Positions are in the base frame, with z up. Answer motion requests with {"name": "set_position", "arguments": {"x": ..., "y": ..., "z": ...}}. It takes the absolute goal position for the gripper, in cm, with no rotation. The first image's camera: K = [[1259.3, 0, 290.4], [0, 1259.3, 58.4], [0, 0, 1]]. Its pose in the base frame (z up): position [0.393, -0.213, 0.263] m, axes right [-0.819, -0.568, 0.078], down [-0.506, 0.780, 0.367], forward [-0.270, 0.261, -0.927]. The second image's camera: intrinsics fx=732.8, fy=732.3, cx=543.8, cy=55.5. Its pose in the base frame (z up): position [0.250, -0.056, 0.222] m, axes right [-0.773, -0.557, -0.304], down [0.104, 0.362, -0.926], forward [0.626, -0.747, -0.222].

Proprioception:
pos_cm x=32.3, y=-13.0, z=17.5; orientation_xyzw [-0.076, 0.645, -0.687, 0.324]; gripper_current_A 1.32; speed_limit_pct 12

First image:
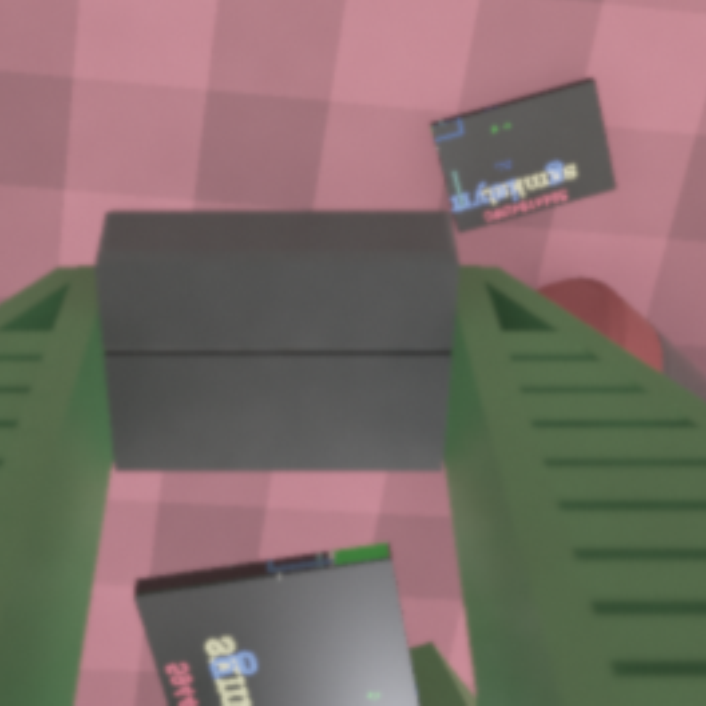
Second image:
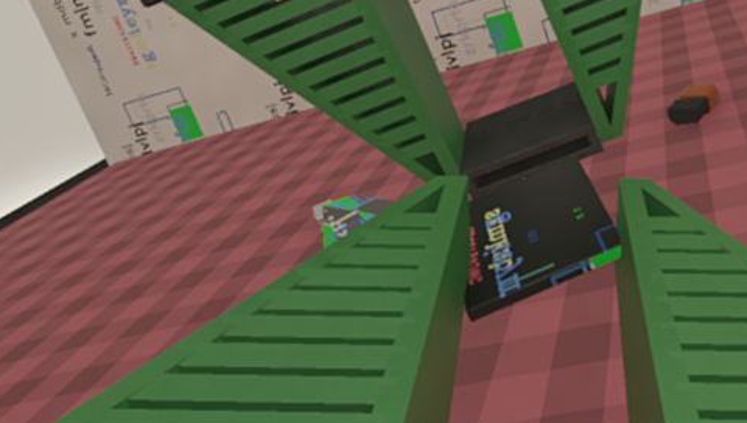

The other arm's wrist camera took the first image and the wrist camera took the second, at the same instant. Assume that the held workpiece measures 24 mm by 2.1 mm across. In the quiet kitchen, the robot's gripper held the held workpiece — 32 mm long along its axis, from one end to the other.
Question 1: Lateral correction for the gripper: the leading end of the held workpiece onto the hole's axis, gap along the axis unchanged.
{"name": "set_position", "arguments": {"x": 32.2, "y": -13.1, "z": 17.2}}
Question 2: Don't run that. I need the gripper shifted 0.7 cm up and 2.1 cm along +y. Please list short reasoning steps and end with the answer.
Now at x=32.3, y=-13.0, z=17.5
Move by x=0.0, y=2.1, z=0.7
x: 32.3 + 0.0 = 32.3
y: -13.0 + 2.1 = -10.9
z: 17.5 + 0.7 = 18.2
=> {"name": "set_position", "arguments": {"x": 32.3, "y": -10.9, "z": 18.2}}
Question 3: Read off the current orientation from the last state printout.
[-0.076, 0.645, -0.687, 0.324]
